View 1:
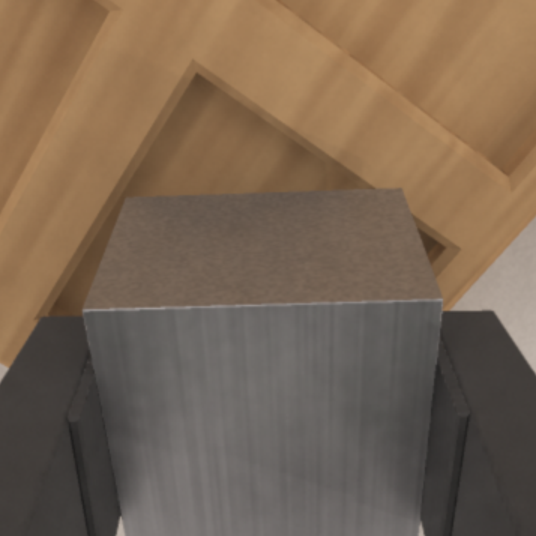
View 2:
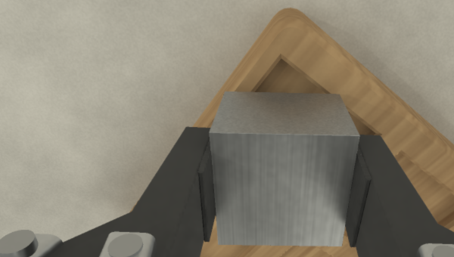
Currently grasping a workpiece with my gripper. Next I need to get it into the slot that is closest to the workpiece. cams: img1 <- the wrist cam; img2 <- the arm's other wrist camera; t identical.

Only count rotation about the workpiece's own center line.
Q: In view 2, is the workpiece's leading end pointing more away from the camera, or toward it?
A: away
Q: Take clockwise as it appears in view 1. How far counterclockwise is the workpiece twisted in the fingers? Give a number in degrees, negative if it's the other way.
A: 1.3
